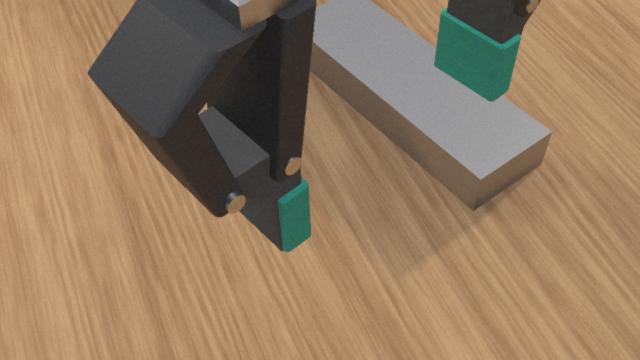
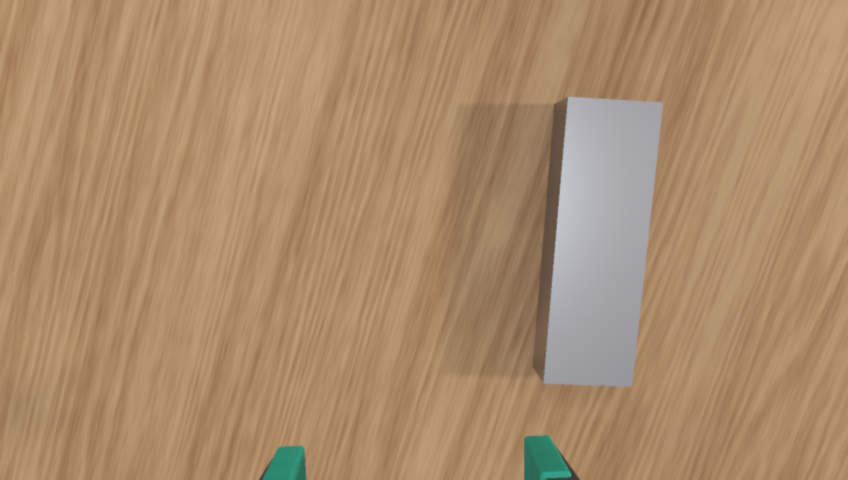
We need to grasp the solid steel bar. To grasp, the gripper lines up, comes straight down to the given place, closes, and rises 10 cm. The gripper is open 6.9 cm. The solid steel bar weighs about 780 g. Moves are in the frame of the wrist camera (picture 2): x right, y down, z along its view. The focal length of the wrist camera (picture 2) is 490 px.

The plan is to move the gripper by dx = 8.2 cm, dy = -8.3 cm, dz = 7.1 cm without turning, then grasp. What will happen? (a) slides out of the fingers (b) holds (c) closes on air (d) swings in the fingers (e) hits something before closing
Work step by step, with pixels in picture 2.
Open fingertips: (522, 224) and (669, 219)
Their height above the table: 0.5 cm
Way in: clear.
The fingers overlap it by 1.5 cm from their tips.
Width at the pads: 4.1 cm
Once gripped, the pads press on it about 5° from head-on.
Weight: about 780 g
Center of mass: (592, 244), 1.0 cm horizontally from the middle of where it's gripped
The pads can hold that.
Answer: b

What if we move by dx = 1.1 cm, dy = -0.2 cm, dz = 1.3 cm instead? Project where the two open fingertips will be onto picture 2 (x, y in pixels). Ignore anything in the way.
(349, 453) and (548, 444)

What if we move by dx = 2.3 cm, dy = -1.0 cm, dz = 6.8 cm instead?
(394, 383) and (544, 377)

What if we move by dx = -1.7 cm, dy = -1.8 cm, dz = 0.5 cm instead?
(257, 417) and (469, 408)

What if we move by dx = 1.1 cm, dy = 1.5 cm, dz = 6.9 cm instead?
(367, 438) and (517, 431)

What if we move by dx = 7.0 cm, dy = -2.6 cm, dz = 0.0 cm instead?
(527, 396) and (741, 388)

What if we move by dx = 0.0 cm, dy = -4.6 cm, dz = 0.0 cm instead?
(306, 333) and (523, 325)
